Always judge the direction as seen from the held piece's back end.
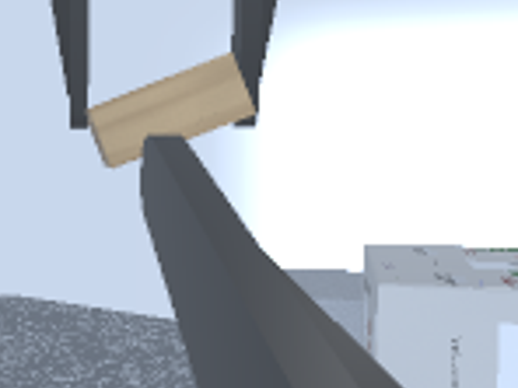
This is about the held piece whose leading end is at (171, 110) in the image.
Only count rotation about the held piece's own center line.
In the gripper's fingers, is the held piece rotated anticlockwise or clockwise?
Clockwise
